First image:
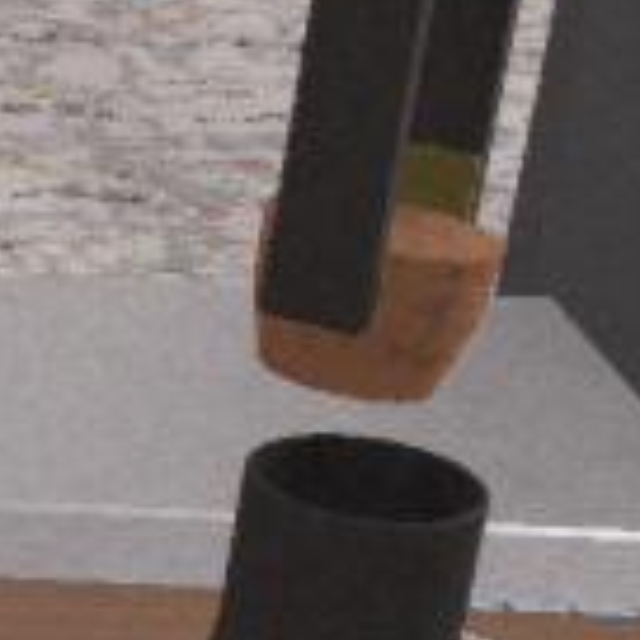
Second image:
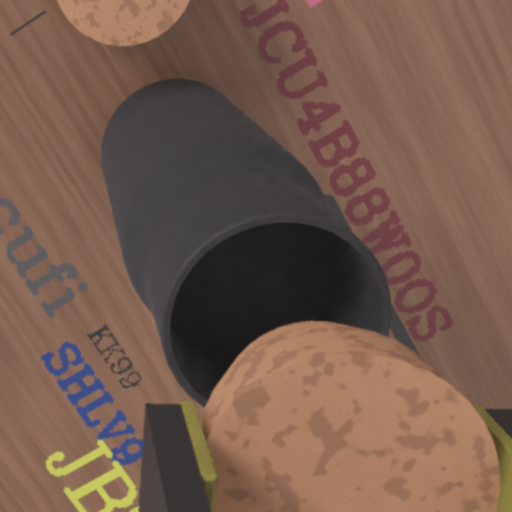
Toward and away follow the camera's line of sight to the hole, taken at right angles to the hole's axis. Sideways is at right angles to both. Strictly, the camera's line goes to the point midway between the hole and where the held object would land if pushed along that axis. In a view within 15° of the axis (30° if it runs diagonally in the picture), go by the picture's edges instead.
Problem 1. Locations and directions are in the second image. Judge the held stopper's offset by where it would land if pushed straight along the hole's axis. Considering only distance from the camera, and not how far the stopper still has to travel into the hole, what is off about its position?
It is too far from the camera
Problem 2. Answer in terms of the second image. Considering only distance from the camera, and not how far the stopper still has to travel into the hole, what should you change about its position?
Move it closer to the camera
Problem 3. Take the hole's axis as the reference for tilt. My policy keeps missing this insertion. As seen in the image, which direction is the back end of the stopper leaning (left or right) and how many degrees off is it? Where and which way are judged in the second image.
Left, 3.6 degrees
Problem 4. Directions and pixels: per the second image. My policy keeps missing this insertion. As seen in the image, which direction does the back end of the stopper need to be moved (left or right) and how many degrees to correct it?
Right, 3.6 degrees
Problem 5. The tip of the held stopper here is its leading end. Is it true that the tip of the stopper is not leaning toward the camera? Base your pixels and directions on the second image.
Yes
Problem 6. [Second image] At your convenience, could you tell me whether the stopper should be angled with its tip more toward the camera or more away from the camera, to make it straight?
Toward
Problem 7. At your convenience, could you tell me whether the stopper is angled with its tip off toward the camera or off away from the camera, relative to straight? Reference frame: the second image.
Away
